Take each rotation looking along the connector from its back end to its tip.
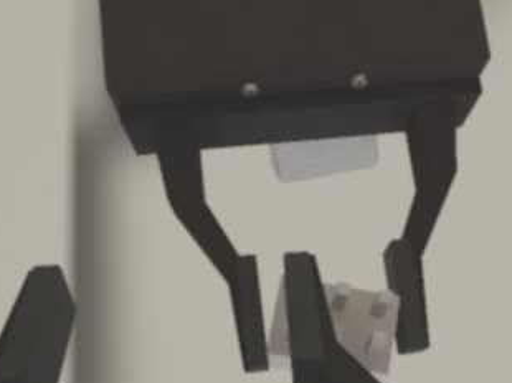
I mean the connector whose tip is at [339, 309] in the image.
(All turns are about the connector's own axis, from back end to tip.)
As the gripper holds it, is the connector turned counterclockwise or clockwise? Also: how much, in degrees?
Counterclockwise, 17°
